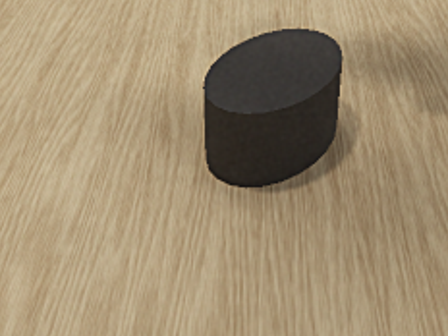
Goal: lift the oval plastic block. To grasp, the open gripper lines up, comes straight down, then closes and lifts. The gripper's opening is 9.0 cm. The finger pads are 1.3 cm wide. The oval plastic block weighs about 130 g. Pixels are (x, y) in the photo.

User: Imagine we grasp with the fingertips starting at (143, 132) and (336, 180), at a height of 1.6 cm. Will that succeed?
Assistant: No.
